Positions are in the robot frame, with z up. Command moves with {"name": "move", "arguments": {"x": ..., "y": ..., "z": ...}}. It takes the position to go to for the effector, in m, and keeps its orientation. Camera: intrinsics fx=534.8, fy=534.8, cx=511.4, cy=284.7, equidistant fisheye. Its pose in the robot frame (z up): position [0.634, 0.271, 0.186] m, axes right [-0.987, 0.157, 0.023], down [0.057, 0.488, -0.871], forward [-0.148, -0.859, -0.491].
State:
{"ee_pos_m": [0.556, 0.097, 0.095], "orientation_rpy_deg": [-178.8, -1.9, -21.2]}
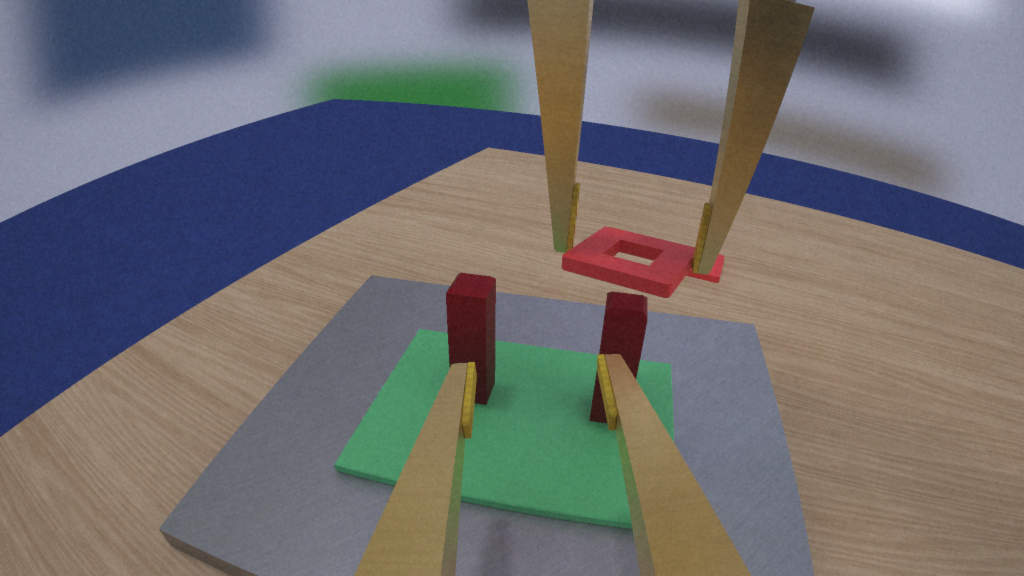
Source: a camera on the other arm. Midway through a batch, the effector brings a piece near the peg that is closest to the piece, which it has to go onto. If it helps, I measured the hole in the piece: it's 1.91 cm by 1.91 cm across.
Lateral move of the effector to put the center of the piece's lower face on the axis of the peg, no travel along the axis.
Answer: {"name": "move", "arguments": {"x": 0.558, "y": 0.101, "z": 0.095}}
